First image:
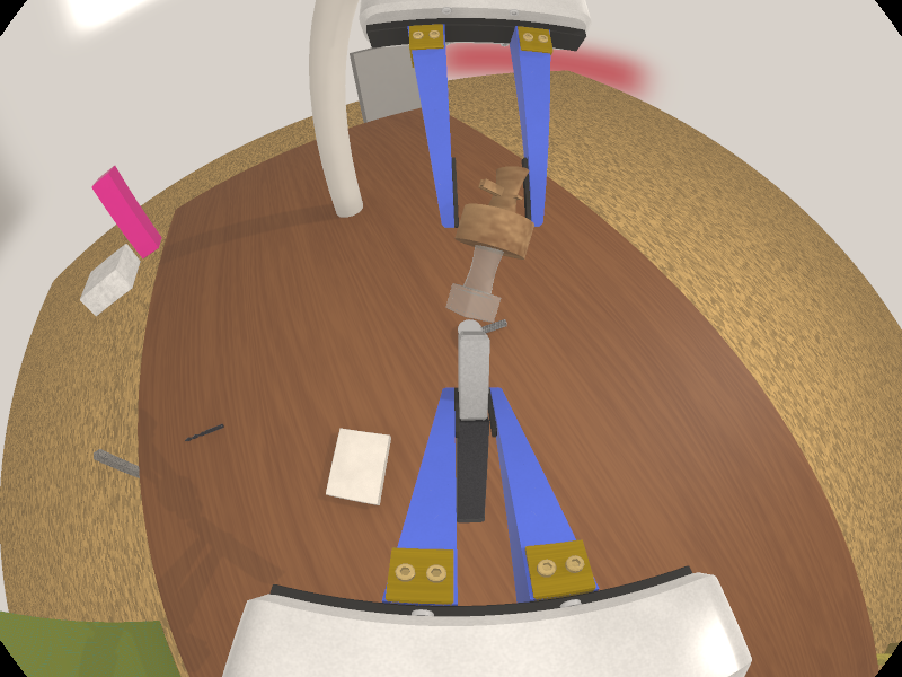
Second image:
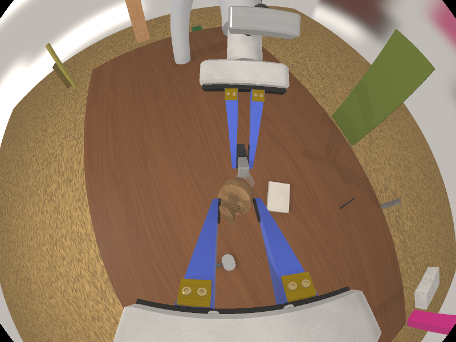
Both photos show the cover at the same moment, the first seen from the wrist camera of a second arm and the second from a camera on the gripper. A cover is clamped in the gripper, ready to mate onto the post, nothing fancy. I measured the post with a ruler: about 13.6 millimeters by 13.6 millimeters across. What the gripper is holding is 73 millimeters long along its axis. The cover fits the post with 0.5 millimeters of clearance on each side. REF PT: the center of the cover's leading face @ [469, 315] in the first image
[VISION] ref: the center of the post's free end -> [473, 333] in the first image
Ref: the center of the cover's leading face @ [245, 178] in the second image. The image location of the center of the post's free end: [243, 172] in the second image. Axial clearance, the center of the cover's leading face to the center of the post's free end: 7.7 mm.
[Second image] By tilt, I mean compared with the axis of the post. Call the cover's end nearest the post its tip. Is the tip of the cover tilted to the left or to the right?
The tip is tilted to the right.
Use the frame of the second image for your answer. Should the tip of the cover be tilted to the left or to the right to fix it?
The tip should be tilted to the left.
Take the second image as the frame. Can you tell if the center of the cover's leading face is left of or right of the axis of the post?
right
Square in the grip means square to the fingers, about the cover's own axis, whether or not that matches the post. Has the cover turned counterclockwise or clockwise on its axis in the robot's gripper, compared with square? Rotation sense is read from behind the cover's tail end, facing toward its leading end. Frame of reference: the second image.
counterclockwise
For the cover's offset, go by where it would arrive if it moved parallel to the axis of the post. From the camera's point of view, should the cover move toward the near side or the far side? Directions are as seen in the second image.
Toward the near side.
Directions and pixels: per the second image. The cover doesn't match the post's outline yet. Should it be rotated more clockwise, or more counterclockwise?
It should be rotated more clockwise.
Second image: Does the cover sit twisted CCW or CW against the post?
It sits twisted 31° CCW.
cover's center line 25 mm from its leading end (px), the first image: [484, 264]
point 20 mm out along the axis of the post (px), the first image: [473, 289]
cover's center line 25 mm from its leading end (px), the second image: [240, 188]
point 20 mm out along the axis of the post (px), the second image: [244, 180]
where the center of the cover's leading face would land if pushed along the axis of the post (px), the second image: [245, 176]
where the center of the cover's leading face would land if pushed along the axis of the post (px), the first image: [469, 331]
